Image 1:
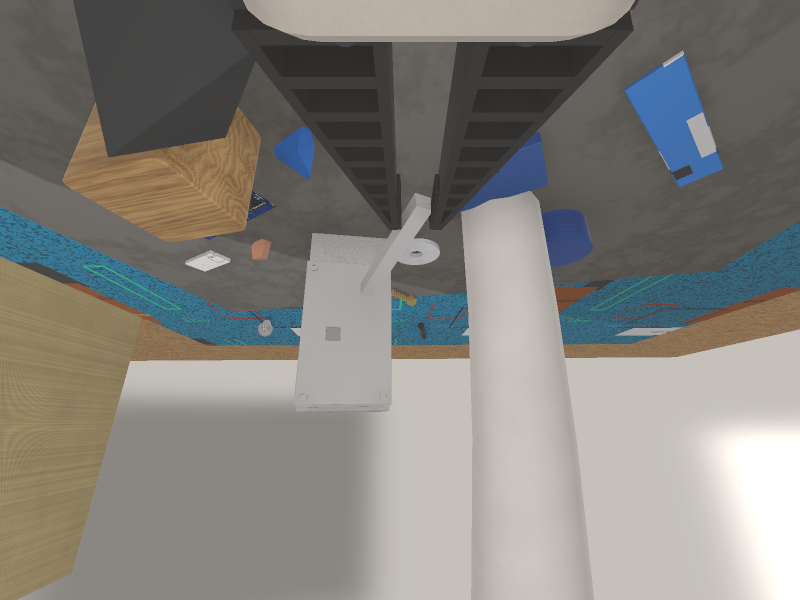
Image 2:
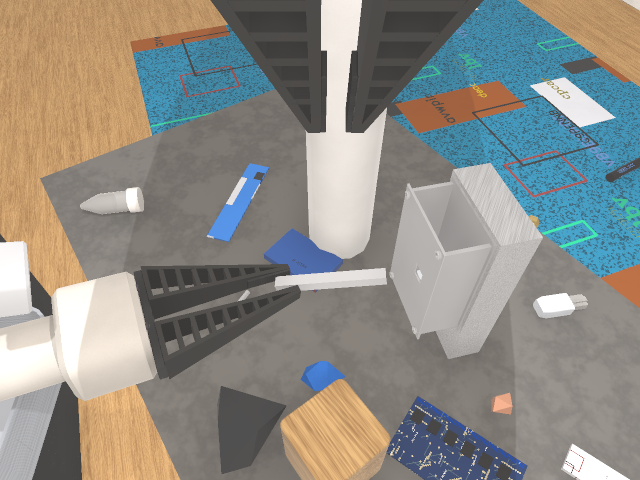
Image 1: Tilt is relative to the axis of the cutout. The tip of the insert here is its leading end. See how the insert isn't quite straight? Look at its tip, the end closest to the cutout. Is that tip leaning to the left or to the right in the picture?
Left

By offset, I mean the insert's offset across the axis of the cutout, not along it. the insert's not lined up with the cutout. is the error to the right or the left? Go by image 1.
to the right

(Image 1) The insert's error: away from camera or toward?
Away from the camera.

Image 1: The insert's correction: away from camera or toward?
Toward the camera.

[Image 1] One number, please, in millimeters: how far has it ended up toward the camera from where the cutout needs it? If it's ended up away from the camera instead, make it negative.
-30 mm

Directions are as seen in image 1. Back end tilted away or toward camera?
away

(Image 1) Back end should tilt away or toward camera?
toward
